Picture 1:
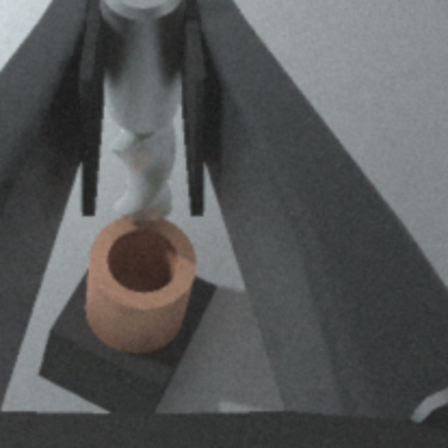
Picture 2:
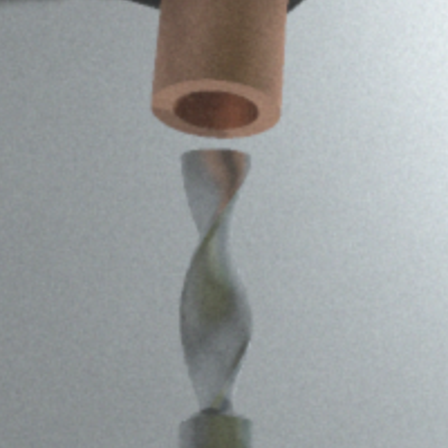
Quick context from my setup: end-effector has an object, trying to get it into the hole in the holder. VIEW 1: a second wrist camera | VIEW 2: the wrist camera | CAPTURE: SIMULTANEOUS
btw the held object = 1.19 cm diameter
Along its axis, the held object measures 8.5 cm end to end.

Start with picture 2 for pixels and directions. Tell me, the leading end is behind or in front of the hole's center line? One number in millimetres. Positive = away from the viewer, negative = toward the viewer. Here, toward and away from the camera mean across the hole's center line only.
9.8
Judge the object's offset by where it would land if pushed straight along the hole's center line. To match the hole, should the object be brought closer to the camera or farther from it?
Closer
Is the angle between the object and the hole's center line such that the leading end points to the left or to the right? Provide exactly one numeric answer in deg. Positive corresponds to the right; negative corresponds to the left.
-4
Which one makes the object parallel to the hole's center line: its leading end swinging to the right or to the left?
right
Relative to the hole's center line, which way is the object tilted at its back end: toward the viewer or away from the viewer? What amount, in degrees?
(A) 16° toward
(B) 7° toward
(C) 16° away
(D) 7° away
B
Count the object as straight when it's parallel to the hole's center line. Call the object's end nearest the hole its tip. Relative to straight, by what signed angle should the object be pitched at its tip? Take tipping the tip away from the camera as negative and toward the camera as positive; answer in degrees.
+7°
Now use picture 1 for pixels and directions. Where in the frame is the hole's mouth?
(143, 260)
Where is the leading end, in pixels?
(142, 208)
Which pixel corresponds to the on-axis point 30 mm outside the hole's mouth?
(154, 188)
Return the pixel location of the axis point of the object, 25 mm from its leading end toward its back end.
(142, 158)
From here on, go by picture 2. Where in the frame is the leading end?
(216, 156)
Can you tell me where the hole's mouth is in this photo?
(215, 110)
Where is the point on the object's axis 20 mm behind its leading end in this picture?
(216, 262)
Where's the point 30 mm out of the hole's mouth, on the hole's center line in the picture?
(202, 284)
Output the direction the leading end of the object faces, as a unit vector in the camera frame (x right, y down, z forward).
[0.00, -0.96, 0.28]
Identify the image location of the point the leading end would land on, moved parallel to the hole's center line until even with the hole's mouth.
(217, 136)
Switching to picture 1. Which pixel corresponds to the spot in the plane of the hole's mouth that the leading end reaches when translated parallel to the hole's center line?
(141, 217)
